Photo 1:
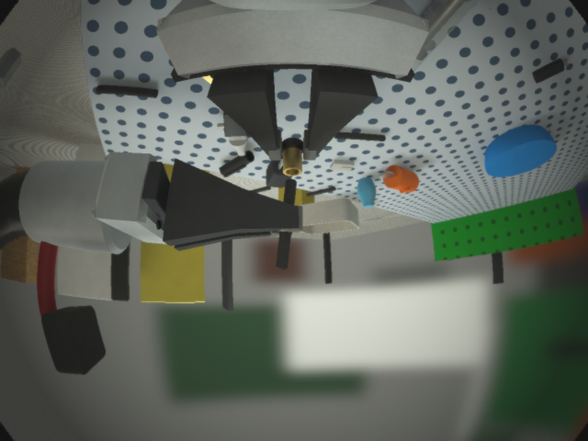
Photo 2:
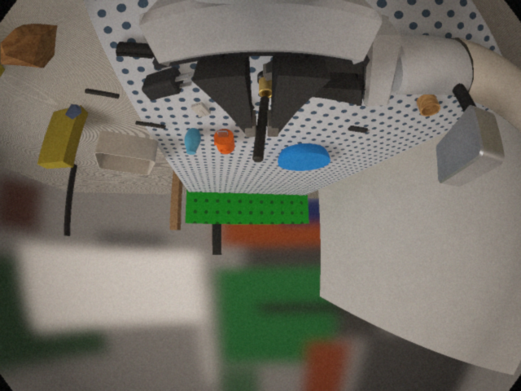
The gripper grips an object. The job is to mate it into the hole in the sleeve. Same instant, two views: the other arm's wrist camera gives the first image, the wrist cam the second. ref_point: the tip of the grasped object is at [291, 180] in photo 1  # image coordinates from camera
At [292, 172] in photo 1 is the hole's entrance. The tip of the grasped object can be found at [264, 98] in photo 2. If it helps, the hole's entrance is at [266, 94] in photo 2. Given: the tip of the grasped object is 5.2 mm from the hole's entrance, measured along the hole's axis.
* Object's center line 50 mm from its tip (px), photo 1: [282, 256]
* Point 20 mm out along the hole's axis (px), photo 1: [292, 200]
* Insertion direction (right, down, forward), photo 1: [0.00, -0.98, 0.21]
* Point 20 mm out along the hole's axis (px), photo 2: [267, 112]
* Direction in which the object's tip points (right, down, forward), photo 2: [0.09, -0.96, 0.27]
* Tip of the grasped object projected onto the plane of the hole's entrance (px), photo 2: [264, 93]
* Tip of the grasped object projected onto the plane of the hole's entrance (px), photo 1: [291, 173]
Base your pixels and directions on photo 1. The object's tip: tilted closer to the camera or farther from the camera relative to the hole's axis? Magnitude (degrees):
Closer, 4 deg
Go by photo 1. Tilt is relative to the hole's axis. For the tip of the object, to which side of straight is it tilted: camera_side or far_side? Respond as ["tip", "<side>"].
["tip", "camera_side"]
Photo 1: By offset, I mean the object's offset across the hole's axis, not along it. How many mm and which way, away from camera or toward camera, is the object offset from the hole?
1 mm away from the camera.
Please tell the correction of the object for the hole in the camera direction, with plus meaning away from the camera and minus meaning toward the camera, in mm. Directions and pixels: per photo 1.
-1 mm
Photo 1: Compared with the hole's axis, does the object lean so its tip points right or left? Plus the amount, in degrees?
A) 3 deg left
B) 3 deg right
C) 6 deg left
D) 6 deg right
D
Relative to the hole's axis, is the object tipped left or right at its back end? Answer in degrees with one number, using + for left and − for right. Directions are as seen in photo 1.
6
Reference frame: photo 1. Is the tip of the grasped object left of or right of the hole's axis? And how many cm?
Left, 0.1 cm
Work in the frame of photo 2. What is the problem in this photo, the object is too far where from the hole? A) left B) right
A
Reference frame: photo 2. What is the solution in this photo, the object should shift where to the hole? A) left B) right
B
